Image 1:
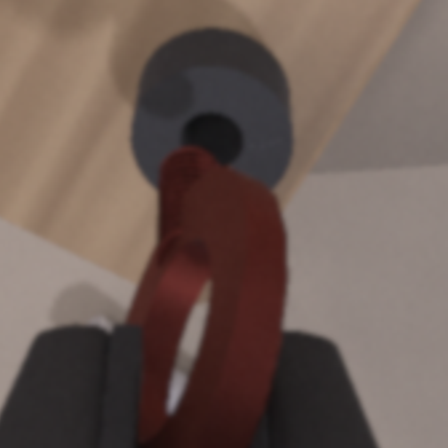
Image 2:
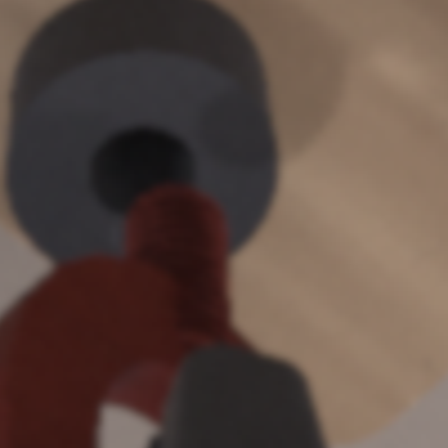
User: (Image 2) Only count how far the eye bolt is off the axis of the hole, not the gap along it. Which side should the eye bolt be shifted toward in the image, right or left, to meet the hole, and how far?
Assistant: Left, 1.8 mm
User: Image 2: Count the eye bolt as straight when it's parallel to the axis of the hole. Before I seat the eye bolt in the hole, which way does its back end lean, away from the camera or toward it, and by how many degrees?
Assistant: Away from the camera, by 3 degrees.
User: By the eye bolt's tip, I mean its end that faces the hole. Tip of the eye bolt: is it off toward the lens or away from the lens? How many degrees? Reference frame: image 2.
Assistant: Toward the lens, 3°
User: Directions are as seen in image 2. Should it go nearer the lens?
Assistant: No
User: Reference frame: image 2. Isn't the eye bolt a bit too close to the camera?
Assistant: Yes
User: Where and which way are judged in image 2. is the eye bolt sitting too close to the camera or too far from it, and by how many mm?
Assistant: too close to the camera, 1.4 mm
